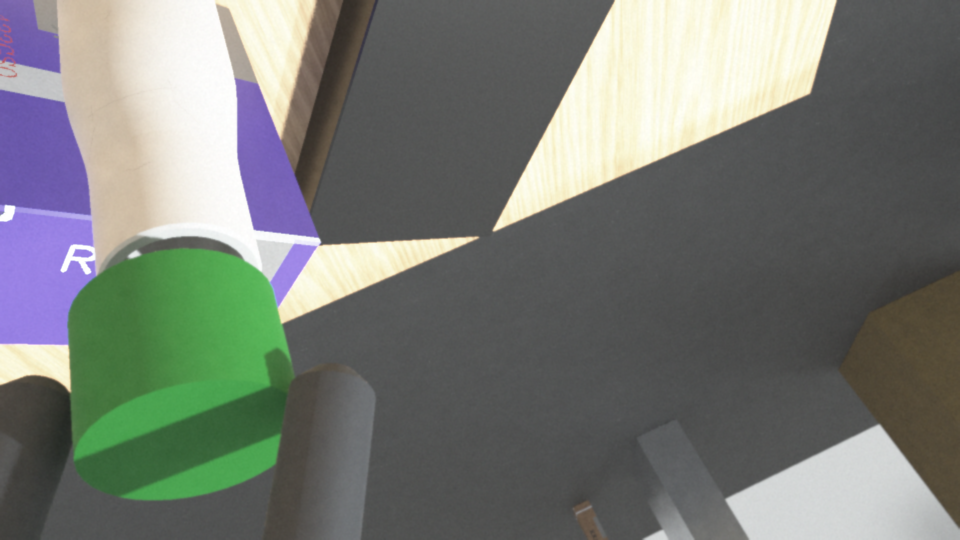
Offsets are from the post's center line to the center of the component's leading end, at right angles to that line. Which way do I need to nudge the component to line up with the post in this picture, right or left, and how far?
Right, 1.3 mm

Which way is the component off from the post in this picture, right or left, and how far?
Left, 1.3 mm
